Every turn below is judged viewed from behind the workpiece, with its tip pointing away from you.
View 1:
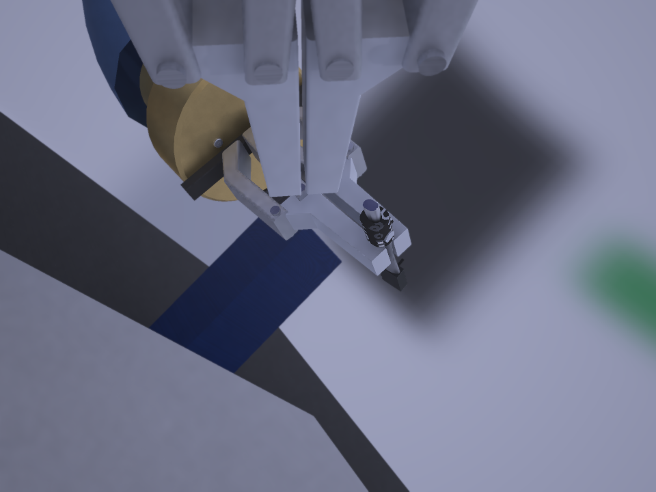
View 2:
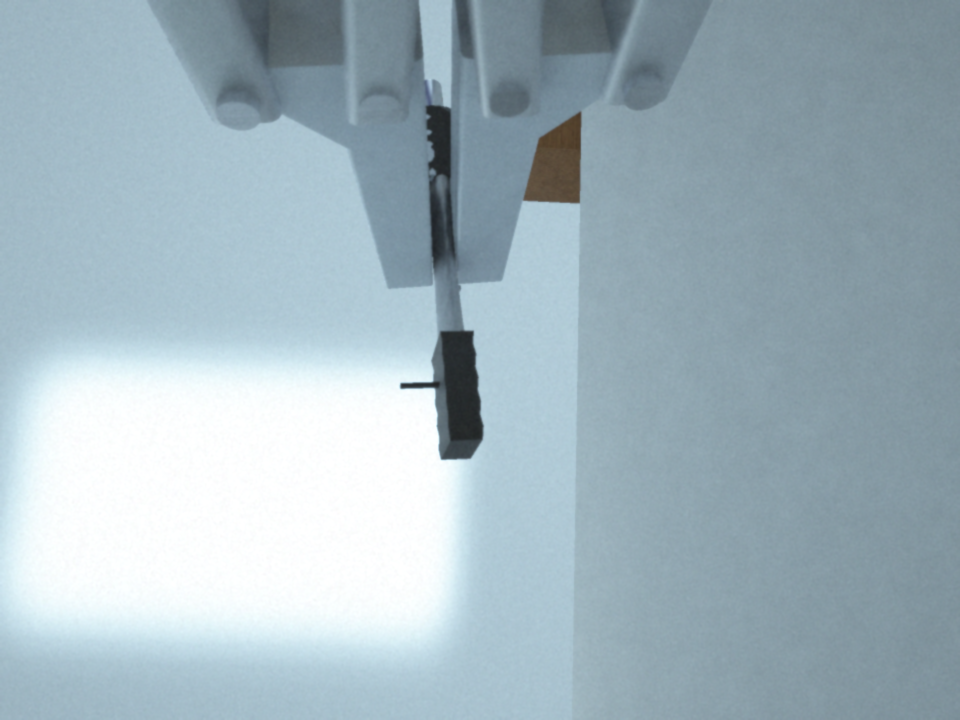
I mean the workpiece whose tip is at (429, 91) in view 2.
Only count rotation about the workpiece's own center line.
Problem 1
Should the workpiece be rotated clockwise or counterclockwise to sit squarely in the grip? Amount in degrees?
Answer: 8° counterclockwise
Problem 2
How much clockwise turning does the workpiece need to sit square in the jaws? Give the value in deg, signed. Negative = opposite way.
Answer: -8
